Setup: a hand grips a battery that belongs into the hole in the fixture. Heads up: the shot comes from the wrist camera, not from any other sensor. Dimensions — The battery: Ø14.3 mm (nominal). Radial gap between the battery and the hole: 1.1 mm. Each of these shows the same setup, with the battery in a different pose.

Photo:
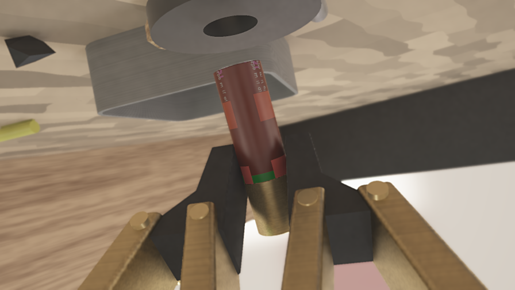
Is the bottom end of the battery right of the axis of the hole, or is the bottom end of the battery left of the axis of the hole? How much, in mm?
left, 0.5 mm
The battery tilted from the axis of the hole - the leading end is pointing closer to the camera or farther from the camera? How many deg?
closer, 7°
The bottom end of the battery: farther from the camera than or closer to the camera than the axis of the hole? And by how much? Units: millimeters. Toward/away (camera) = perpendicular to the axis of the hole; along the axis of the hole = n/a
closer, 2.5 mm
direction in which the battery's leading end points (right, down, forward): [-0.26, -0.96, -0.10]

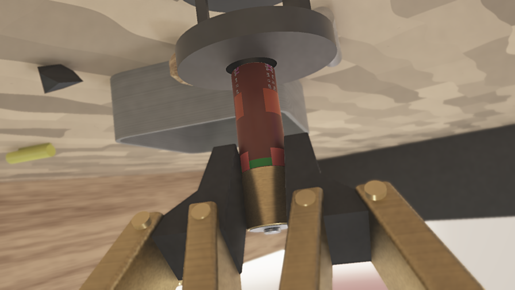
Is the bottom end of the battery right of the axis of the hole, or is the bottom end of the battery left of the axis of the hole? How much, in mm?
right, 0.2 mm
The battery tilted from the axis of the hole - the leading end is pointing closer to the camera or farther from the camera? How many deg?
farther, 12°
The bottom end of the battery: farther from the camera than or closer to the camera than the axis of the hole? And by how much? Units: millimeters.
farther, 2.0 mm
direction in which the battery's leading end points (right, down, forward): [-0.11, -0.94, 0.33]
